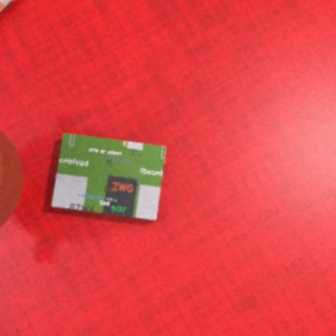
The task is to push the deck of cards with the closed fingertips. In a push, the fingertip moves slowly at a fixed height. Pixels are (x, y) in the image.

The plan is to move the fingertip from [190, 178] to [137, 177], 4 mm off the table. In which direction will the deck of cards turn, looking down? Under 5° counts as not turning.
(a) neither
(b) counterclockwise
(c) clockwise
a
